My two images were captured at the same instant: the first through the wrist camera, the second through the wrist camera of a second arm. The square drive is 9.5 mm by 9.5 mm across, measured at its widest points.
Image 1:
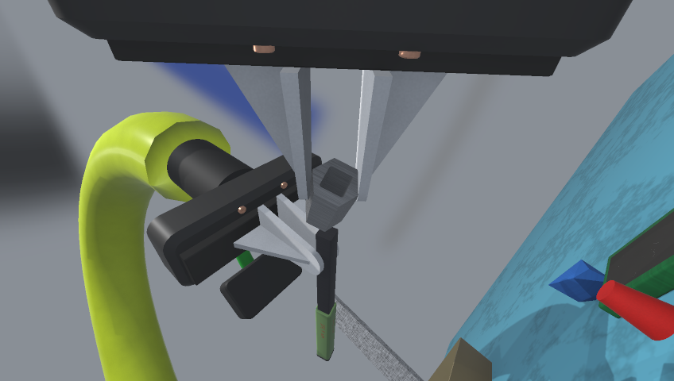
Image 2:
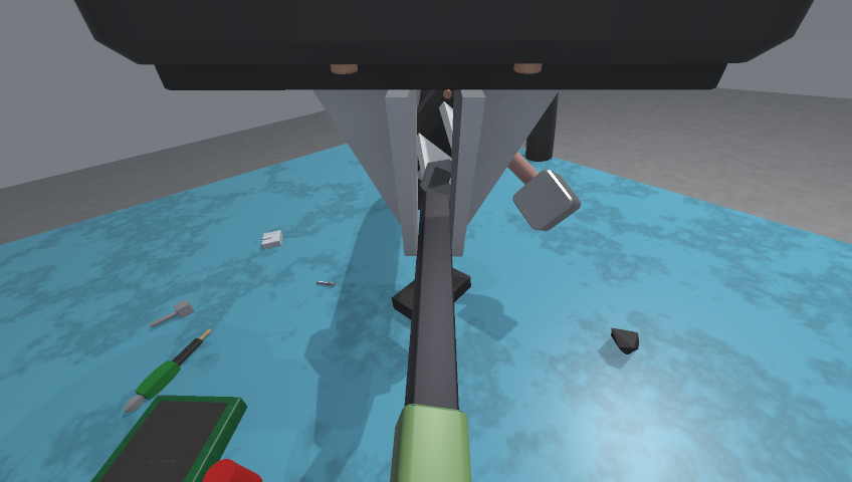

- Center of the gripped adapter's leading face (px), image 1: [323, 212]
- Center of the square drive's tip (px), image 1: [327, 232]
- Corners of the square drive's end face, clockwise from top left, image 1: [323, 223], [338, 229], [330, 240], [315, 234]
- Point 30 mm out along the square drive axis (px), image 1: [327, 188]
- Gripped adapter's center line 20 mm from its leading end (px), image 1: [329, 197]
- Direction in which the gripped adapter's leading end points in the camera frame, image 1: [-0.18, 0.39, 0.90]
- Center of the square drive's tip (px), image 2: [434, 203]
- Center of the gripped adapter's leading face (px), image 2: [442, 181]
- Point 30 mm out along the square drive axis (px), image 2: [435, 167]
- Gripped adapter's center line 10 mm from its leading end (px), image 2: [447, 180]
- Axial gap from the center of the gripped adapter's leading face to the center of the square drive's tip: 16 mm
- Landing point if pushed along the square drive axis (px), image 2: [442, 203]
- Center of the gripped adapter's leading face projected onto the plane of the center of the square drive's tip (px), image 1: [323, 234]
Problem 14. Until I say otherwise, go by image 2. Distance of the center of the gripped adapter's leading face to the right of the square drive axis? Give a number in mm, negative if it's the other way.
3
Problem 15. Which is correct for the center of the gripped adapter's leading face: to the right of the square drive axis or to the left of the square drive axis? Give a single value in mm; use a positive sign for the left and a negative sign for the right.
-3
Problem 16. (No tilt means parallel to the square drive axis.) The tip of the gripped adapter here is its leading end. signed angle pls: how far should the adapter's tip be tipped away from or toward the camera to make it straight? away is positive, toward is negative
+26°
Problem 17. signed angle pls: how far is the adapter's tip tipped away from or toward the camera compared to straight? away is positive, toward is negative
-26°
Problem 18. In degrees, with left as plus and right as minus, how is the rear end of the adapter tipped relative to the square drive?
-16°
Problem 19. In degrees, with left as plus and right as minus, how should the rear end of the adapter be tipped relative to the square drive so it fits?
+16°
